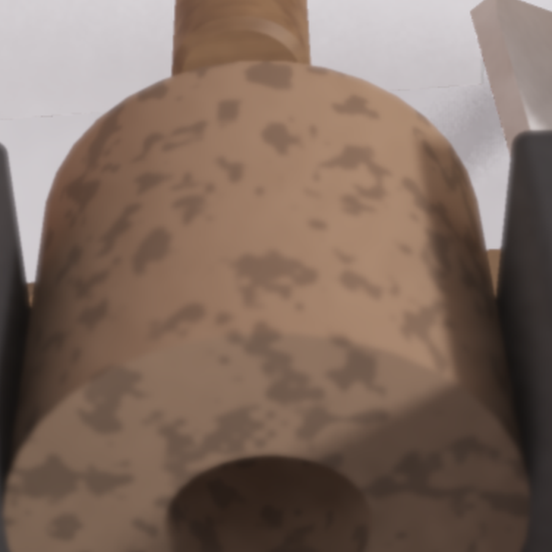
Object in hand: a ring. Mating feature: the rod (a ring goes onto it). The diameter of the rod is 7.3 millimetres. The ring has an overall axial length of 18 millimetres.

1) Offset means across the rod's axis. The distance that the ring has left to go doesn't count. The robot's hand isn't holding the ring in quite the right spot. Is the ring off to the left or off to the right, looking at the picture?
It's off to the right.

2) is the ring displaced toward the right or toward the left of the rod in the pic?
toward the right

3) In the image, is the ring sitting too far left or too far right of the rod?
Right

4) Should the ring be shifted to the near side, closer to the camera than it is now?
Yes

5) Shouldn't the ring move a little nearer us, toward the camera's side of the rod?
Yes
